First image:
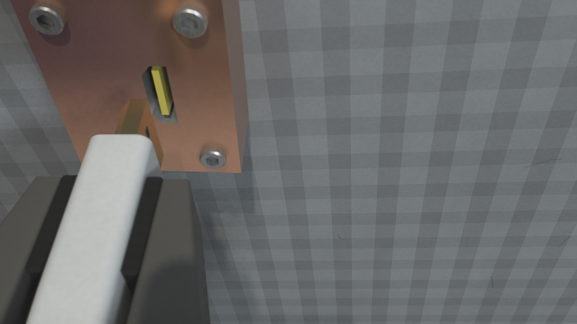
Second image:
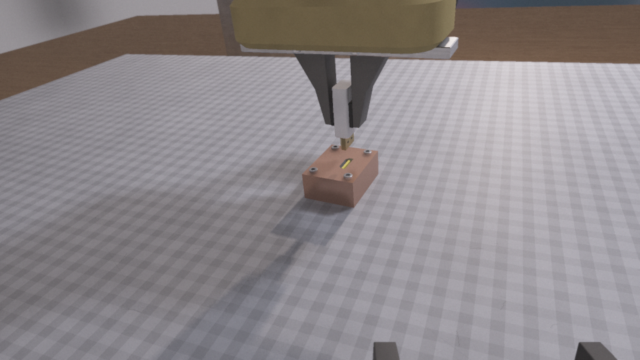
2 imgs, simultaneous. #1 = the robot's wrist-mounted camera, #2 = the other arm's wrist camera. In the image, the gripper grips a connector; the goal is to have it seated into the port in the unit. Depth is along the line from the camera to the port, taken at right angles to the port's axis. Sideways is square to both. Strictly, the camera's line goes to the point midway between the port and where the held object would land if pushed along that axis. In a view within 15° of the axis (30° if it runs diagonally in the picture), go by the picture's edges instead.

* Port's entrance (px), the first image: (159, 96)
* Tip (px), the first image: (143, 127)
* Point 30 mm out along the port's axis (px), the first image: (121, 226)
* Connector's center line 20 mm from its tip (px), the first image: (116, 224)
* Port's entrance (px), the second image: (345, 163)
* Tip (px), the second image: (346, 145)
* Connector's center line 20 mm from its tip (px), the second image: (345, 116)
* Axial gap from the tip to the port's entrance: 11.4 mm
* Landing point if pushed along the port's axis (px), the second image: (347, 161)
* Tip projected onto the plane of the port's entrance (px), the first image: (156, 83)

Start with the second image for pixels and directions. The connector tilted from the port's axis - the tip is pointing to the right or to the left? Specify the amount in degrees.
0°

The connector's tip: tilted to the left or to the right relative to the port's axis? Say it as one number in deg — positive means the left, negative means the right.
0

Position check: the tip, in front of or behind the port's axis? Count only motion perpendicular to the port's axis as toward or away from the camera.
Behind

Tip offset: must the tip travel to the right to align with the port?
No

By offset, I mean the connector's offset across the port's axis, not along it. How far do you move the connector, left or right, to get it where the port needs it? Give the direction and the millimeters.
1.3 mm left

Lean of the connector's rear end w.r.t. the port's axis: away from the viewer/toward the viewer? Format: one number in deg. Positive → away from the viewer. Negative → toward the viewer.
-1

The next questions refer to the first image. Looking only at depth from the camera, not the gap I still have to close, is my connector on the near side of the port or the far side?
It's on the near side.
